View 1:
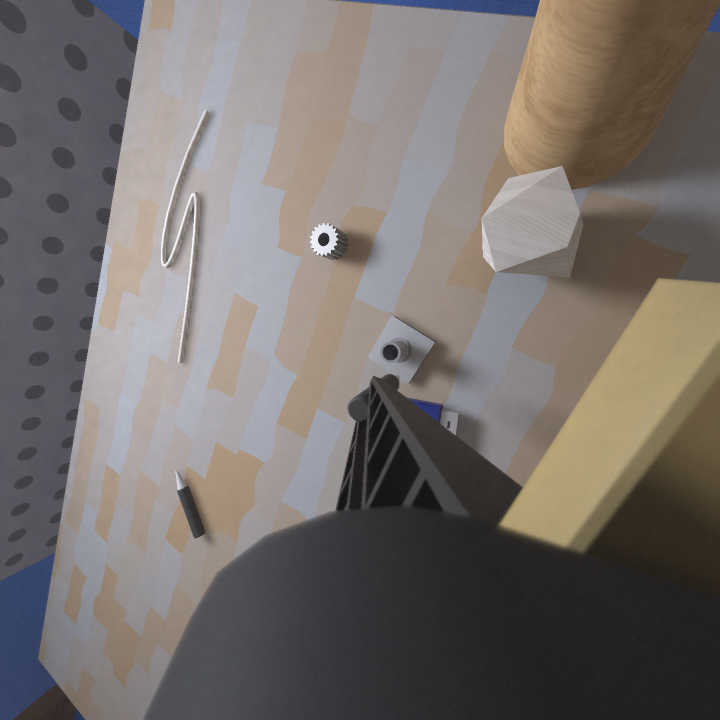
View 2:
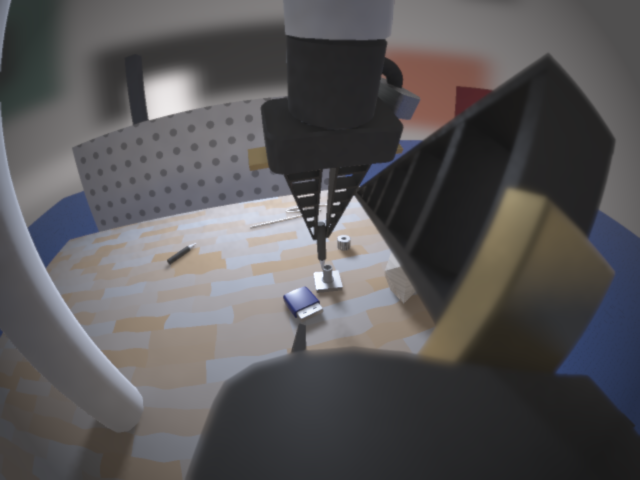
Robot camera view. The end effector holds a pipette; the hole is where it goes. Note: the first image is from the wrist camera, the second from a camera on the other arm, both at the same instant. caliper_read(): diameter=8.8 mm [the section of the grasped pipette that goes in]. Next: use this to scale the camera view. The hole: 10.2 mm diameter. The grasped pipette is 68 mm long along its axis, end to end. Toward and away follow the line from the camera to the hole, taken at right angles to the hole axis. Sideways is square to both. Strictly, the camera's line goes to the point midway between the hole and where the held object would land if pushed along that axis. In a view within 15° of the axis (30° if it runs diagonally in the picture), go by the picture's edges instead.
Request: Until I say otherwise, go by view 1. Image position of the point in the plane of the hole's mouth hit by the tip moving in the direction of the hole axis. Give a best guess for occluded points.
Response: [401, 374]
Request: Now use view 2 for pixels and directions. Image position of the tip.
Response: [322, 269]
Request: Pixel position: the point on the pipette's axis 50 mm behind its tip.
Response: [320, 237]
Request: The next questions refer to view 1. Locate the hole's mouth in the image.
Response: [390, 352]
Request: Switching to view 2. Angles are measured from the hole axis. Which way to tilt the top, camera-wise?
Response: Away from the camera.
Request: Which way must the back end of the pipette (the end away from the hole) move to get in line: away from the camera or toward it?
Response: Away from the camera
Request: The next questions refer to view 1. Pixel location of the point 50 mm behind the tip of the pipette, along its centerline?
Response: [372, 398]
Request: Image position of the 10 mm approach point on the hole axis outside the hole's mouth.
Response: [385, 353]
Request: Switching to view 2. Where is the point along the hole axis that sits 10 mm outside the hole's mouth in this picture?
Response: [327, 261]
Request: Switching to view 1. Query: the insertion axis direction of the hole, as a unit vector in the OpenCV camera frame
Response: [0.39, -0.10, 0.92]
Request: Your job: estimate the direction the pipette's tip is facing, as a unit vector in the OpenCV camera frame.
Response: [0.34, -0.15, 0.93]
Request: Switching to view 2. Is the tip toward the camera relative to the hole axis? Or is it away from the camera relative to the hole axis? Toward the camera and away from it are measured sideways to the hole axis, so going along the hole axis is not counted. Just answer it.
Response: toward
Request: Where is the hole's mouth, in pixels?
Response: [327, 267]
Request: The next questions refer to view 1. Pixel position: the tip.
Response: [398, 376]
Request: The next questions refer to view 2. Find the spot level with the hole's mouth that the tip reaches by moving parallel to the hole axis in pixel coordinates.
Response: [322, 274]
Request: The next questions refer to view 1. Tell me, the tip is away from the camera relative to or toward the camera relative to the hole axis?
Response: toward
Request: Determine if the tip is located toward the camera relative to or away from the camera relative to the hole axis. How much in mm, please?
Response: toward, 1.8 mm
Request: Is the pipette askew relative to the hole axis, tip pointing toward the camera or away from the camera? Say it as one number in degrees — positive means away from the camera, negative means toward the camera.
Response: +1
